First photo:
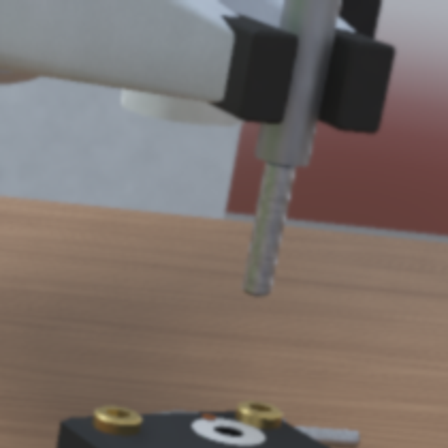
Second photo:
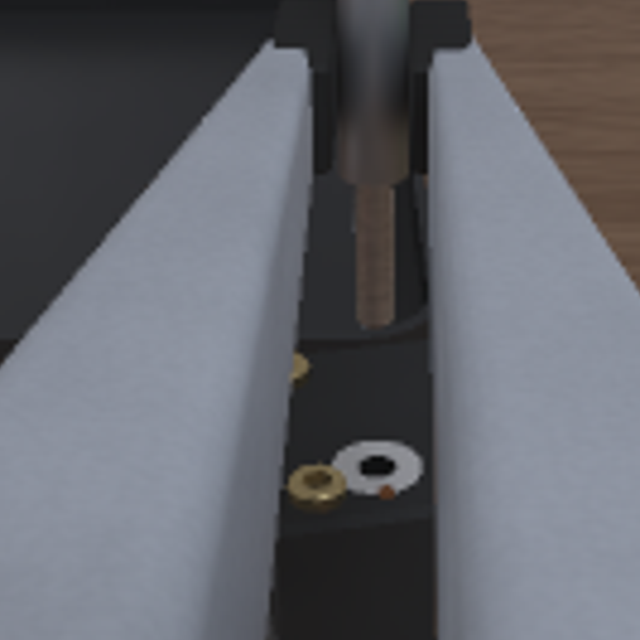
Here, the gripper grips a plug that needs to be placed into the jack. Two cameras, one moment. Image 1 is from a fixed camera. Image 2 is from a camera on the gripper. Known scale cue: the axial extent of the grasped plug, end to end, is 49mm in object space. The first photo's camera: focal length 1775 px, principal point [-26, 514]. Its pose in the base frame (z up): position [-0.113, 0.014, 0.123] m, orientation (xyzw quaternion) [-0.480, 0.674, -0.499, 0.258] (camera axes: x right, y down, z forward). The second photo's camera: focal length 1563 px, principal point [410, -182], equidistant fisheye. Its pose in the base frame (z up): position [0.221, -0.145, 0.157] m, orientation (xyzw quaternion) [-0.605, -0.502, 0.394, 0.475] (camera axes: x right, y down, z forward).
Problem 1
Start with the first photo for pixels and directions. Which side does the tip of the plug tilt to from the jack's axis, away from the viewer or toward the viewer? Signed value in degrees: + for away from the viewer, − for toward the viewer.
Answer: 0.0
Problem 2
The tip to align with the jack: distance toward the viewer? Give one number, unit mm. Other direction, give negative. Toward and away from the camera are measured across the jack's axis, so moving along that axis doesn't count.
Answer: 0.0
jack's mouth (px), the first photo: [228, 431]
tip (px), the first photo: [255, 294]
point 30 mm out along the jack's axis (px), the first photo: [270, 217]
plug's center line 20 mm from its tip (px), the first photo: [284, 144]
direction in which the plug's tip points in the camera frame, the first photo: [-0.13, 0.92, 0.37]
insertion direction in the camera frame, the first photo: [-0.13, 0.92, 0.37]
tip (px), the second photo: [375, 321]
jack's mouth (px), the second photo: [376, 467]
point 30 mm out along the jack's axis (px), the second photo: [374, 236]
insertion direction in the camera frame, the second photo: [0.00, 0.97, 0.24]
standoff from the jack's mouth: 19.6 mm
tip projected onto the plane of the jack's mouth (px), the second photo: [376, 467]
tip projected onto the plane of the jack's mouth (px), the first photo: [228, 431]
